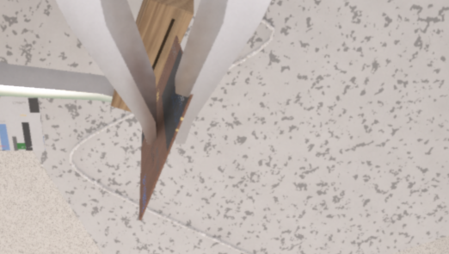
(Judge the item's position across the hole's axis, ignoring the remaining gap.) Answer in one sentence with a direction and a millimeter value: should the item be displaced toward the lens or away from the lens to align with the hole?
It should be displaced 1.8 mm toward the lens.
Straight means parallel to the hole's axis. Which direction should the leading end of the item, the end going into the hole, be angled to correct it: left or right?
right
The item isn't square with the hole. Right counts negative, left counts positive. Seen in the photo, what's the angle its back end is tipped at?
-2.8°
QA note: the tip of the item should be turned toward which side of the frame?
Right
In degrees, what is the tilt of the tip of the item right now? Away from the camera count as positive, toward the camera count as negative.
+18.6°
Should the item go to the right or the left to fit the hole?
It should go to the left.
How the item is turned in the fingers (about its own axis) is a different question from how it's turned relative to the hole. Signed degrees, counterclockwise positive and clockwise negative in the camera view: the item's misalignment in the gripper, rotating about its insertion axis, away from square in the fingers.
-21.1°
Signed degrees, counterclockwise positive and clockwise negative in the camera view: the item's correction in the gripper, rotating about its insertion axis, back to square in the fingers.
21.1°
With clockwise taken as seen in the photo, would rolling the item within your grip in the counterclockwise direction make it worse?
No
